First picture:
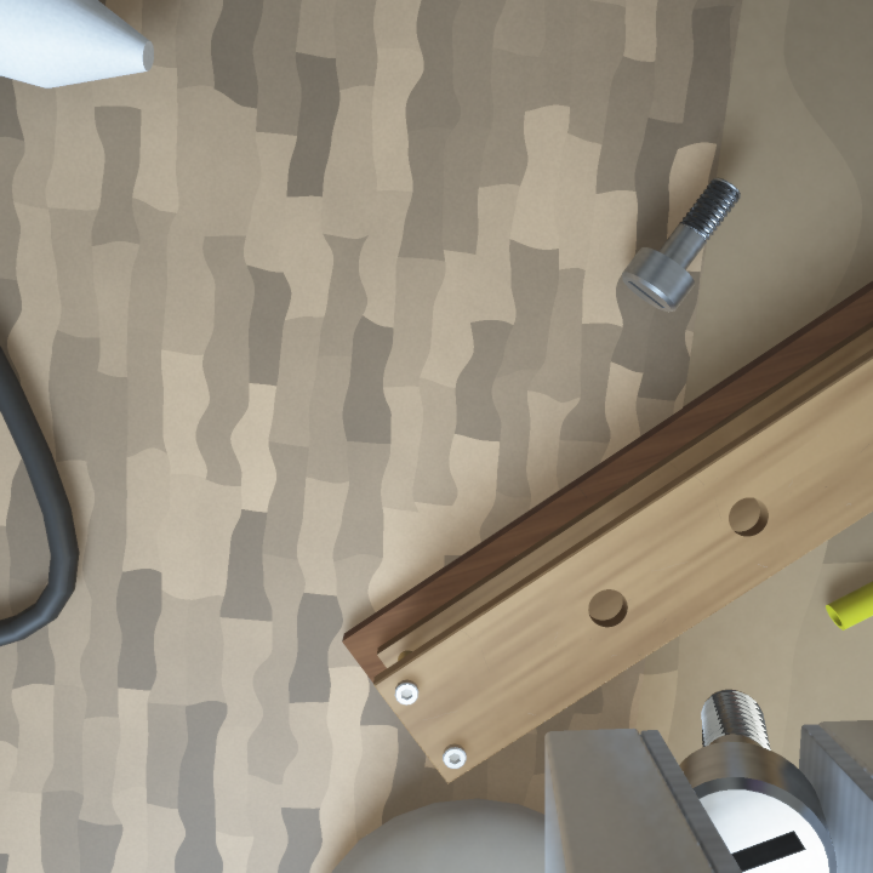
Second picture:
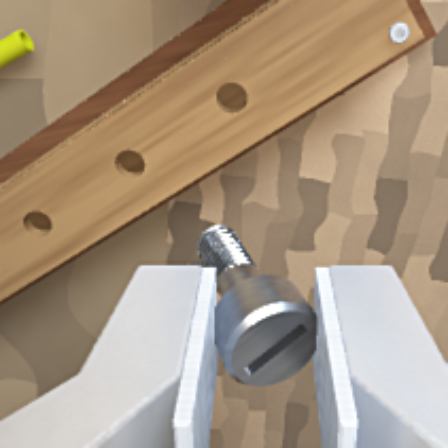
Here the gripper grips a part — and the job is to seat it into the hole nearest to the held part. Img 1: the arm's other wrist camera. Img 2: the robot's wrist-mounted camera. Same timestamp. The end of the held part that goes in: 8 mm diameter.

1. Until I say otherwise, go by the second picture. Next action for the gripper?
Swing the part's rear end 21° to the left, pivoting on its tip. Shift the part 2.6 mm to the left and 10.6 mm toward the viewer. Then guide it straight in.
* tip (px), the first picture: (732, 716)
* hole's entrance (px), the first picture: (608, 608)
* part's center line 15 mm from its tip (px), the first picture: (739, 775)
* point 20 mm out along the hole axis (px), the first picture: (634, 647)
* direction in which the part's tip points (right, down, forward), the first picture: [0.33, -0.09, 0.94]
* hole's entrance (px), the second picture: (231, 97)
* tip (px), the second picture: (216, 242)
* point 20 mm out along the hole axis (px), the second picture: (227, 117)
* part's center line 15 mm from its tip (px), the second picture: (242, 289)
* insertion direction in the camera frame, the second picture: [0.00, -0.41, 0.91]
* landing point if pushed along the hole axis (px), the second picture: (234, 134)
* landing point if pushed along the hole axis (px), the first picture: (606, 561)
